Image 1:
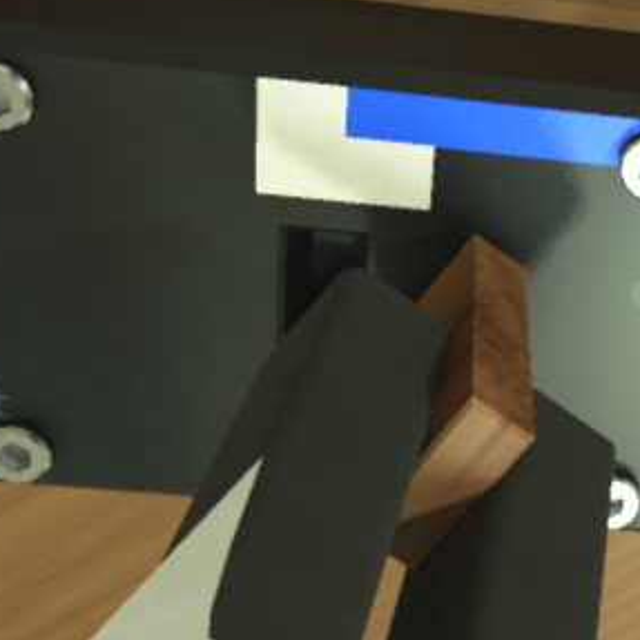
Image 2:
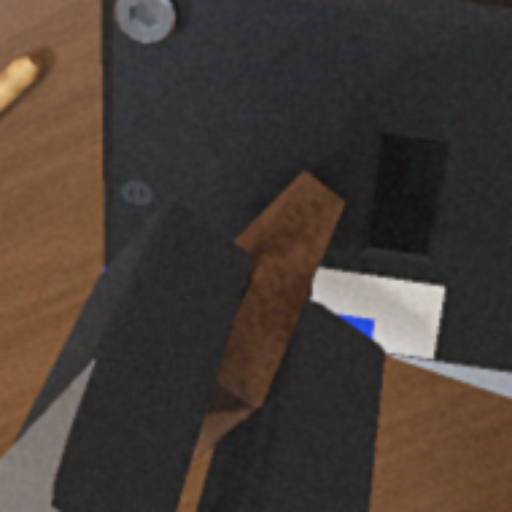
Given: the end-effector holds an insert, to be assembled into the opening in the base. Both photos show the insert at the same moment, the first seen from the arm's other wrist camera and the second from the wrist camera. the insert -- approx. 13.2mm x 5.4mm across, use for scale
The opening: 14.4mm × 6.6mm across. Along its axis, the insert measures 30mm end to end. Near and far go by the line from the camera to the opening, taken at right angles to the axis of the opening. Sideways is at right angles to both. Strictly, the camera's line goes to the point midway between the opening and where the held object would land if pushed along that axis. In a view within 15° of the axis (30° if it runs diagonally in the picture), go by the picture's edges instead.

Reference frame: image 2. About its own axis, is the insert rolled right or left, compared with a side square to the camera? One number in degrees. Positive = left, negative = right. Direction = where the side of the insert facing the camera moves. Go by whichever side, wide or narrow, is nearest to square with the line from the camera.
-17
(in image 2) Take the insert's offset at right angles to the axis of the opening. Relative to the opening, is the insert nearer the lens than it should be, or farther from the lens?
Farther
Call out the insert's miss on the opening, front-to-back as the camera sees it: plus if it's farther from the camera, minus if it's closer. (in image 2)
+5 mm
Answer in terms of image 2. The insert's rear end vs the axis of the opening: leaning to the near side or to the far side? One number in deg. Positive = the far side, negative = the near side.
5
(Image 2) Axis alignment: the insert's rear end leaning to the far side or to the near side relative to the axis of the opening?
far side
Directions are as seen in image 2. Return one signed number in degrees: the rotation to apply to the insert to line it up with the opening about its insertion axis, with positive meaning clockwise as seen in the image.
-33
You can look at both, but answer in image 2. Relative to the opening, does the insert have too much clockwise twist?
Yes.
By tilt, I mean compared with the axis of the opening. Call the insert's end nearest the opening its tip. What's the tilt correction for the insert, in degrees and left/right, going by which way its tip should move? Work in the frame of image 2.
4° left
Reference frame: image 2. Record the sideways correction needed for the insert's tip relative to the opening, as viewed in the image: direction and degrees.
Left, 4°
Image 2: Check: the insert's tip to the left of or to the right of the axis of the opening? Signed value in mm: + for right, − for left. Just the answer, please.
-11
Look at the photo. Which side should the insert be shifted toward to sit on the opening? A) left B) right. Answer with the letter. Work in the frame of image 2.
B
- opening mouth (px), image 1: [321, 307]
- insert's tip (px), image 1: [453, 304]
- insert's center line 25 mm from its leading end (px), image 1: [445, 452]
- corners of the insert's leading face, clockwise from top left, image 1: [475, 231], [524, 266], [431, 375], [382, 342]
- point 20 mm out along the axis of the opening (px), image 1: [271, 433]
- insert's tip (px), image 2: [289, 219]
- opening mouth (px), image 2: [404, 199]
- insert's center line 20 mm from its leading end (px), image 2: [229, 347]
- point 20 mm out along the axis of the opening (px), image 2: [380, 314]
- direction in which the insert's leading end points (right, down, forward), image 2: [0.15, -0.53, 0.83]
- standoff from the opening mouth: 3 mm
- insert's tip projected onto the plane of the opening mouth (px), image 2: [294, 206]
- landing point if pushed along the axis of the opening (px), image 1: [456, 290]
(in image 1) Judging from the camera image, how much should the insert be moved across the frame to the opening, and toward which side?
11 mm toward the left
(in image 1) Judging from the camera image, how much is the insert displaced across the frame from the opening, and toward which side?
11 mm toward the right
